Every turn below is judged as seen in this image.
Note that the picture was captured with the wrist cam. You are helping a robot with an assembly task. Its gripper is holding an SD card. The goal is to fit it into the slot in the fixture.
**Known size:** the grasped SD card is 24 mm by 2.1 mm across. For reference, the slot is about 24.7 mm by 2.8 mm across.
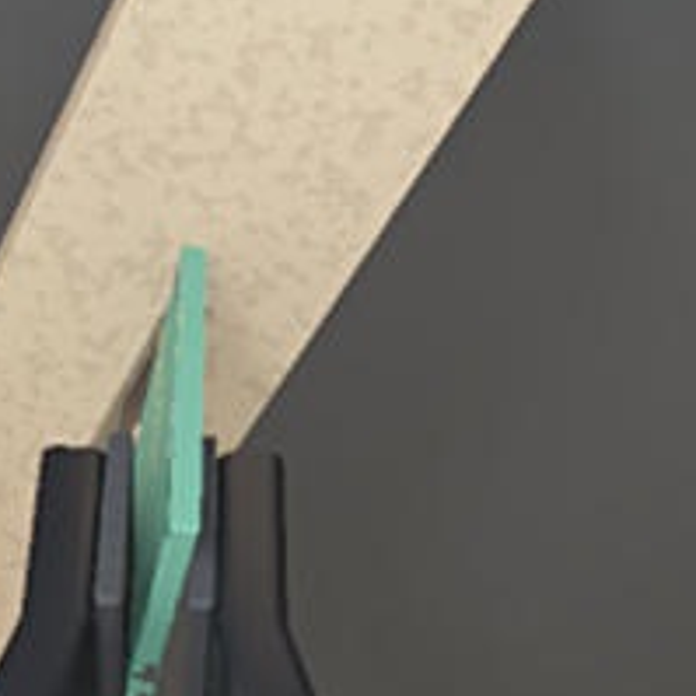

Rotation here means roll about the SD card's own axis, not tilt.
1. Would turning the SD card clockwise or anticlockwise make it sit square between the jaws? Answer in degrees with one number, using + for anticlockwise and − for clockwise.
+9.4
